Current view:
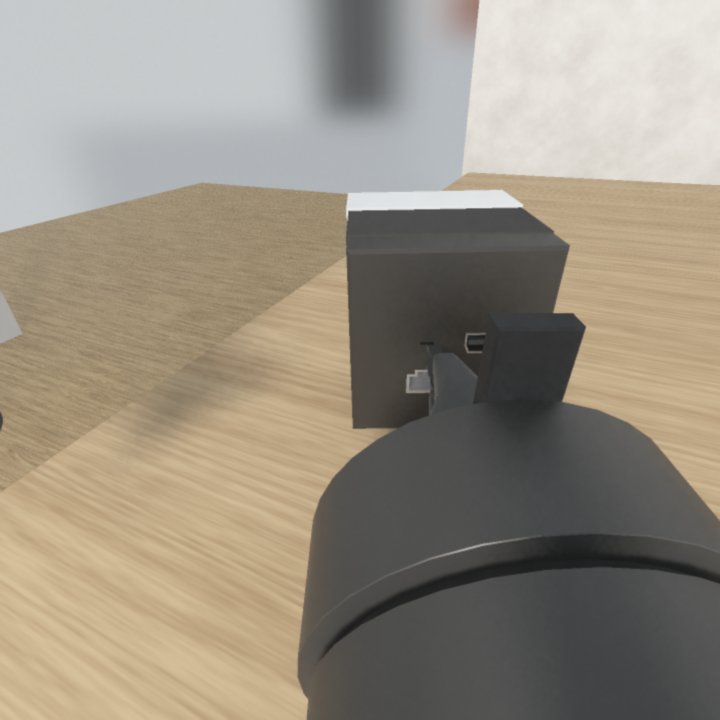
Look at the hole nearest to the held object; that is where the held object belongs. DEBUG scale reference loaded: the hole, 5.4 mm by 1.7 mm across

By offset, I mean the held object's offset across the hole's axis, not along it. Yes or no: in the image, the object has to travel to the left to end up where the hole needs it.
Yes
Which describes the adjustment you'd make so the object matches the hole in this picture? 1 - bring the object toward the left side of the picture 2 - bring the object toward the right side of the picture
1
